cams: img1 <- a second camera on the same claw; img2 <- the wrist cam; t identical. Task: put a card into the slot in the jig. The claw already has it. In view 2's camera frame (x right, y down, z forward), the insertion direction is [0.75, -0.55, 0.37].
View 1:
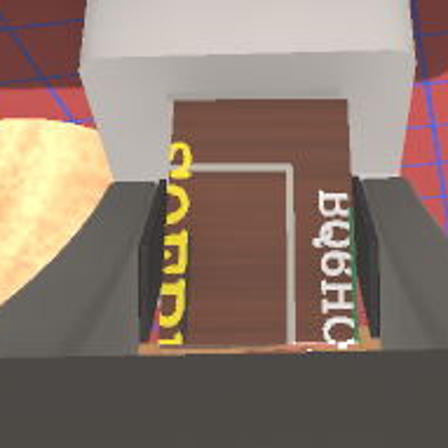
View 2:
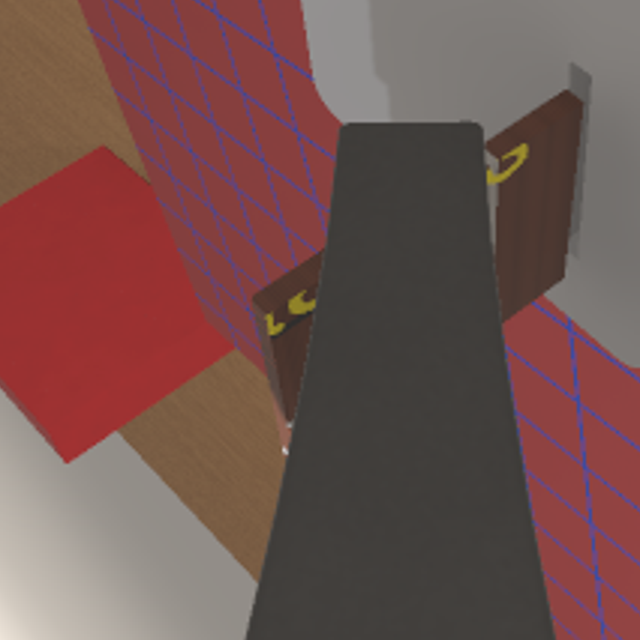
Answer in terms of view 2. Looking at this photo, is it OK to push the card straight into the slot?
No. Shift the card 1.2 mm up in the image. Then slide it straight in.
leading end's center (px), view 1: (260, 102)
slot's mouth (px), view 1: (253, 94)
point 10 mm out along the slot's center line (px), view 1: (253, 162)
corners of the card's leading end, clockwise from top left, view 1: (174, 99), (347, 98), (346, 105), (175, 106)
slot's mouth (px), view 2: (574, 167)
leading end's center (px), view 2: (566, 189)
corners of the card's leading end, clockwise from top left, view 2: (567, 87), (585, 101), (565, 277), (550, 264)
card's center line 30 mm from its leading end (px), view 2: (295, 379)
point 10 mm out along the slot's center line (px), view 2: (490, 227)
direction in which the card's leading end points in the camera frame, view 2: [0.75, -0.54, 0.38]
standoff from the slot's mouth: 1.6 mm
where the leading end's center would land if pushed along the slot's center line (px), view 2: (579, 180)
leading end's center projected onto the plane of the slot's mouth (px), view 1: (260, 91)
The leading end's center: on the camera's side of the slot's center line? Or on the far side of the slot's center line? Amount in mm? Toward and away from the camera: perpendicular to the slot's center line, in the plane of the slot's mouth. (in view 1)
camera's side, 0.8 mm
